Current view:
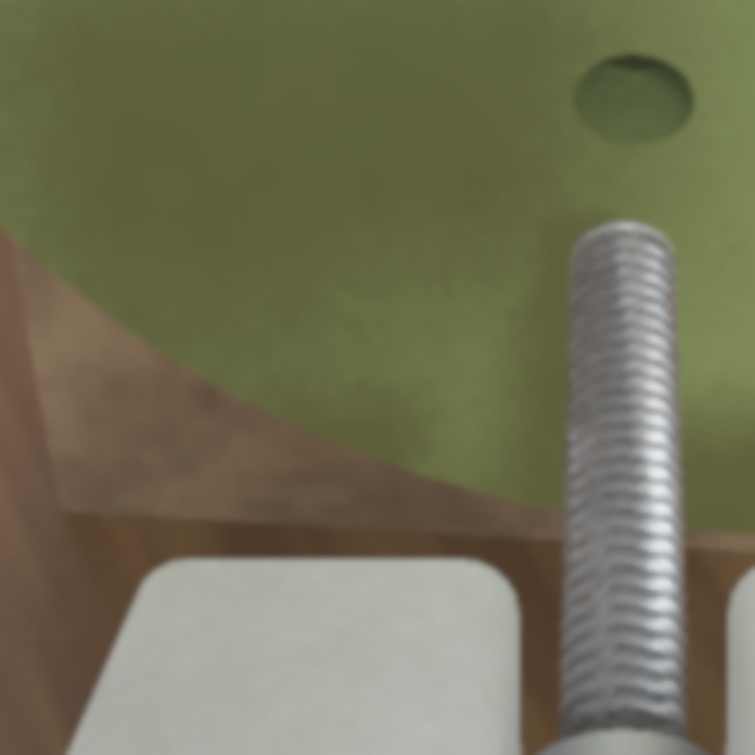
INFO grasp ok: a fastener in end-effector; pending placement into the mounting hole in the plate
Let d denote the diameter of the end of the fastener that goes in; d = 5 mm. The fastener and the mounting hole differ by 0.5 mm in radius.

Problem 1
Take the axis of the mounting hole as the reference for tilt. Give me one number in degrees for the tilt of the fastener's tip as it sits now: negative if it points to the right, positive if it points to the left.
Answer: +2°

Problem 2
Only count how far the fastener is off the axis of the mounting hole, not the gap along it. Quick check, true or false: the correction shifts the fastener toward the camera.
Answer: True

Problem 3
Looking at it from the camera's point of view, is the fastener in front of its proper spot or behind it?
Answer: behind

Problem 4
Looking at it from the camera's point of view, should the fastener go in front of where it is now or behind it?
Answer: front
